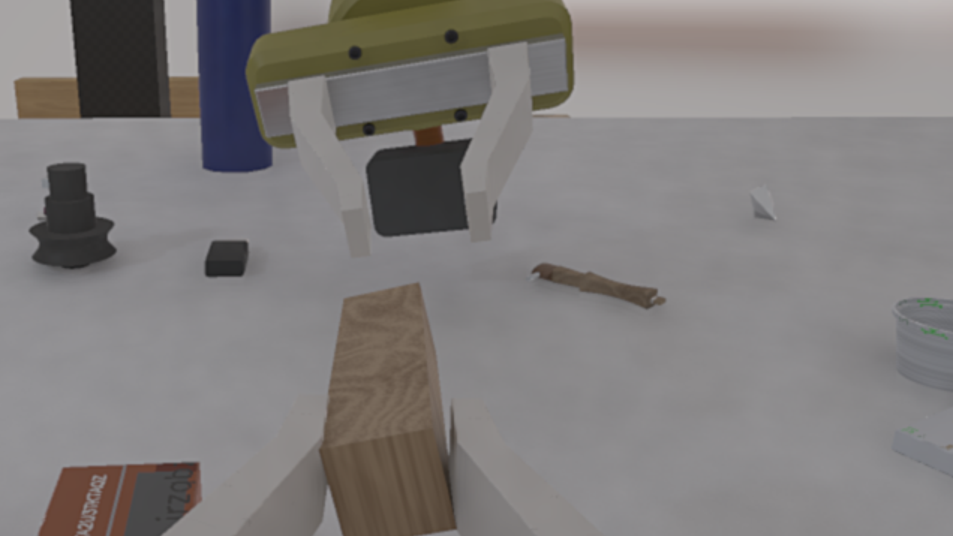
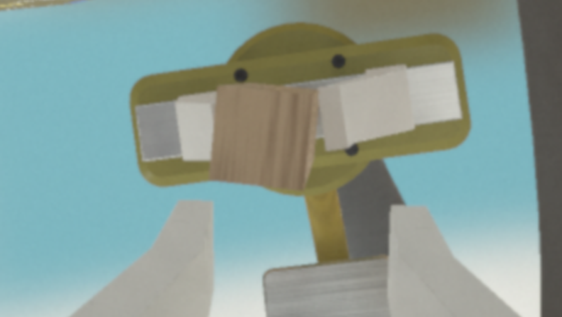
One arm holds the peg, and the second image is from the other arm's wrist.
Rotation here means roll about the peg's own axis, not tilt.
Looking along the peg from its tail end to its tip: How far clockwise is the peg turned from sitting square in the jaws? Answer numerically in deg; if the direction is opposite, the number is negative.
-13.6

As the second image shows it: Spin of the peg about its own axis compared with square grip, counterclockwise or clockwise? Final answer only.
clockwise

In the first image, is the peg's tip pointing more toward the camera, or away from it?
away
